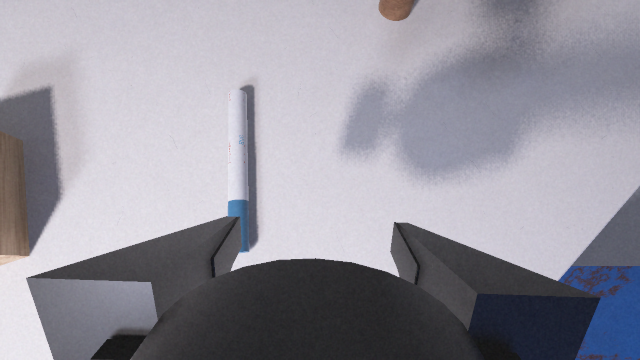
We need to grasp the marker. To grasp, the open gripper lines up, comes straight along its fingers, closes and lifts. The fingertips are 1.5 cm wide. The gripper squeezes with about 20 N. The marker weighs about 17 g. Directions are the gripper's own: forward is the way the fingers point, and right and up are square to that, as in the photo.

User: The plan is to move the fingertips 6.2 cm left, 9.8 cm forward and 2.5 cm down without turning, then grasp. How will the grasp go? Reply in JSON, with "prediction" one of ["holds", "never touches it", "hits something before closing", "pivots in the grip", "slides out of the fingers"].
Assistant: {"prediction": "holds"}

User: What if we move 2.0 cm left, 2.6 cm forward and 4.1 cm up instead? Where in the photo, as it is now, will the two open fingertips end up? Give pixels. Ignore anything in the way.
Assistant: (209, 128) and (347, 133)

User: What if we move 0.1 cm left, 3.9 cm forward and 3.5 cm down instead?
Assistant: (258, 252) and (368, 256)

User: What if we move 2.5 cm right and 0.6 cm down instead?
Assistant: (298, 244) and (446, 250)

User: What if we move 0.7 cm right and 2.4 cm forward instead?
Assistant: (267, 210) and (394, 214)

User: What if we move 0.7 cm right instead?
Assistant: (258, 232) and (408, 237)

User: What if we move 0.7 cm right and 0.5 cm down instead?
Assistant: (256, 243) and (405, 248)

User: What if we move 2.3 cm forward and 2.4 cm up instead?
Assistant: (251, 166) and (386, 171)
